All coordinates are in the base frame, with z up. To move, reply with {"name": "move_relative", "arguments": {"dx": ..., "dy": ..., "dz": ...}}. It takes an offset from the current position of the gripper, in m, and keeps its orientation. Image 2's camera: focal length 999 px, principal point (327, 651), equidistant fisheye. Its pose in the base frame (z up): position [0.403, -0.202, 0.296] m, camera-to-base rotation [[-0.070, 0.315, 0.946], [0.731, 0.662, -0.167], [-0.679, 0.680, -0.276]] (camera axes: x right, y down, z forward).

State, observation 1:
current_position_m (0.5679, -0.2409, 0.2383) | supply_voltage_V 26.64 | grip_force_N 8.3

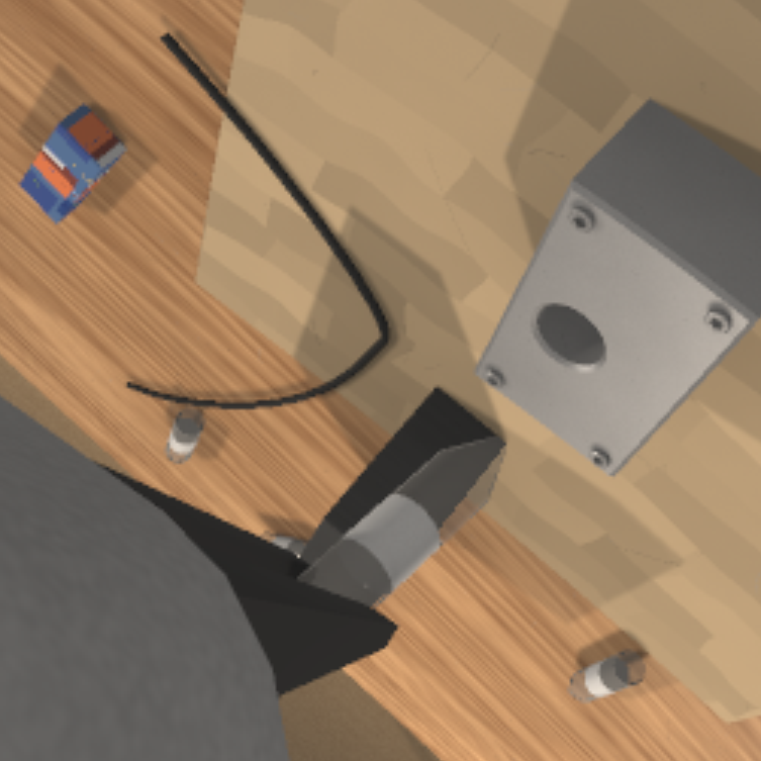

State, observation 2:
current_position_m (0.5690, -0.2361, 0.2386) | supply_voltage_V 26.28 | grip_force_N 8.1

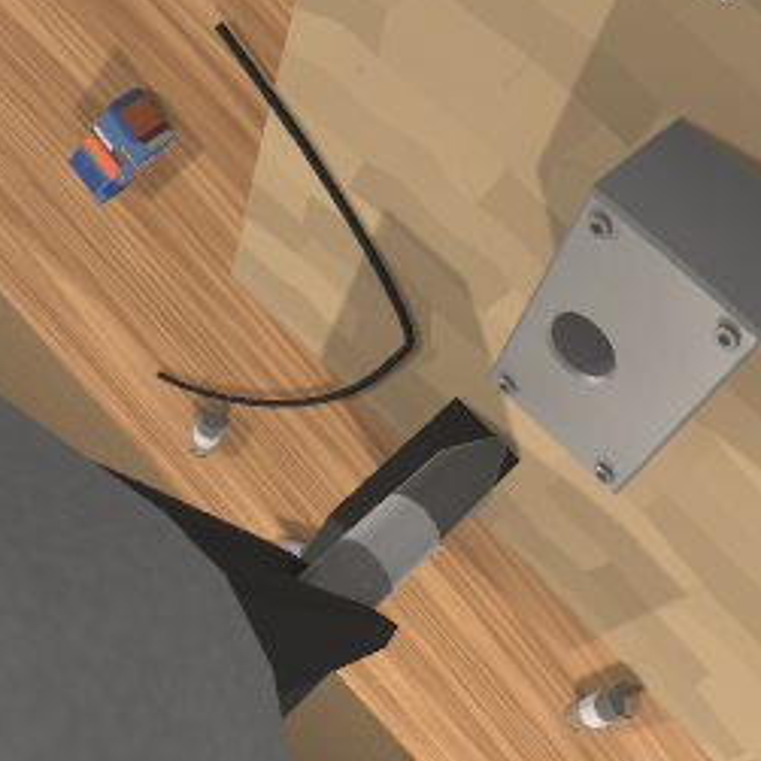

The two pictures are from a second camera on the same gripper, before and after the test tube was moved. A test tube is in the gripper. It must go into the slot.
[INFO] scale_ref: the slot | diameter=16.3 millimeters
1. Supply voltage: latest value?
26.28 V
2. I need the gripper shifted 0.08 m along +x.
{"name": "move_relative", "arguments": {"dx": 0.0800, "dy": 0.0000, "dz": 0.0000}}
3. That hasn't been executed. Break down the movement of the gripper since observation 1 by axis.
(0.0011, 0.0048, 0.0003)
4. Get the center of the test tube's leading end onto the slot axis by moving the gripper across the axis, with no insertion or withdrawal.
{"name": "move_relative", "arguments": {"dx": -0.0034, "dy": -0.0021, "dz": 0.0000}}
